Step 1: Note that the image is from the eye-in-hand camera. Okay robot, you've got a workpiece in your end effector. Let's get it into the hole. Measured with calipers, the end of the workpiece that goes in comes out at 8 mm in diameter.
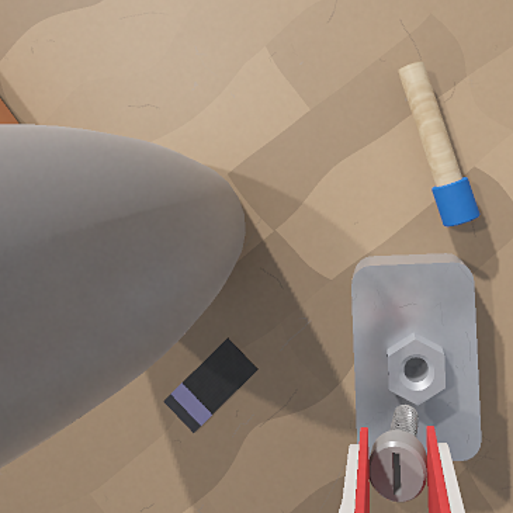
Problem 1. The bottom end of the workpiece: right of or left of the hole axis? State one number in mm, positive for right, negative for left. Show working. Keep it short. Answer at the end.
Tip at (405, 416), hole at (416, 372)
Gap along the axis ≈ 12.4 mm
Pushed straight in, it lands at (403, 395)
Its miss has a component of 16.0 px left
Scale that way ≈ 2.96 px/mm
Offset = 16.0 / 2.96 = 5.4 mm
So: -5.4

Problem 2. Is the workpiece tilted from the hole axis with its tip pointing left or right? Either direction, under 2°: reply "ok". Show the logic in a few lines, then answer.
Tip at (405, 416)
20 mm back along its center line: (398, 459)
If it were straight, that would be at (410, 459)
The difference has a component of 11.3 px left
At about 3.8 px/mm, that's 11.3 / 3.8 = 3.0 mm
Its tail end leans asin(3.0 / 20) = 9° that way, so its tip points right
So: Right

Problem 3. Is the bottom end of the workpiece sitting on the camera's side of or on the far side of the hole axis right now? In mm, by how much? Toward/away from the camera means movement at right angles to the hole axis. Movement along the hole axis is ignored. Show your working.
Tip at (405, 416), hole at (416, 372)
Gap along the axis ≈ 12.4 mm
Pushed straight in, it lands at (403, 395)
Its miss has a component of 21.4 px away from the camera
Scale that way ≈ 3.01 px/mm
Offset = 21.4 / 3.01 = 7.1 mm
So: Far side, 7.1 mm

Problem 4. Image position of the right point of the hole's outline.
(429, 370)

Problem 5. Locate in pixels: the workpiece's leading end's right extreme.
(418, 415)

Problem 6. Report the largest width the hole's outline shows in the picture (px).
25 px

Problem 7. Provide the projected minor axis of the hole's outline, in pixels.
25 px
